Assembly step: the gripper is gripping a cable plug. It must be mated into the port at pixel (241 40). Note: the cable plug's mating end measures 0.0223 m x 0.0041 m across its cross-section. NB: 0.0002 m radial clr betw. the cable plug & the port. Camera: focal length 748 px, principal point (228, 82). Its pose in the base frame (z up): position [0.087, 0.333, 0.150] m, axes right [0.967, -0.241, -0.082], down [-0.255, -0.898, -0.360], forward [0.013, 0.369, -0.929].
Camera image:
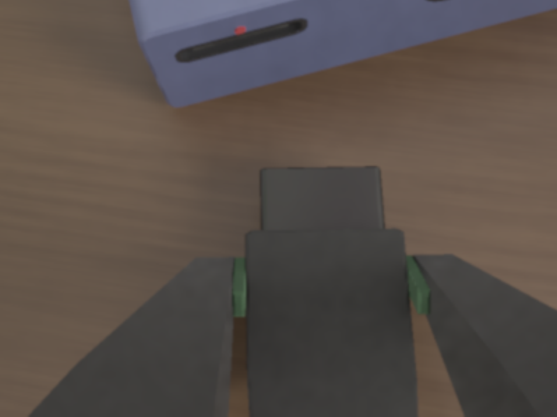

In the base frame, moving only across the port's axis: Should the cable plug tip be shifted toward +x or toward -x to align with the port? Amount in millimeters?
8.0 mm -x
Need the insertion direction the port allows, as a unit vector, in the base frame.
[0.00, 1.00, 0.00]
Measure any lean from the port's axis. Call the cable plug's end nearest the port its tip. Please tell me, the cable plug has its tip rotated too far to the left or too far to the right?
Too far to the right.
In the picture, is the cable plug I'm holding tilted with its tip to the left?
No
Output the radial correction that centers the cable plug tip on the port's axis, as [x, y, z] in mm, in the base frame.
[-8.0, 0.0, 13.0]
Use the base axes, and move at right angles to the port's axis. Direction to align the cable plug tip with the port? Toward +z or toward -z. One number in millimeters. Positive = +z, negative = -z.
13.0
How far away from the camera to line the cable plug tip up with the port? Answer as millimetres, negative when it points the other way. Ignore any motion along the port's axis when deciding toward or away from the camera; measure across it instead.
-13.5
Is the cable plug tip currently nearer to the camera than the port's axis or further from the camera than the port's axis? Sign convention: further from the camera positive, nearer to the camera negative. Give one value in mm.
13.5
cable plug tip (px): (319, 169)
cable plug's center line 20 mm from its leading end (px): (325, 280)
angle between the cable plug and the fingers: 61°
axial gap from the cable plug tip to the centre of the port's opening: 23.5 mm
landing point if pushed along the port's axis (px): (285, 57)
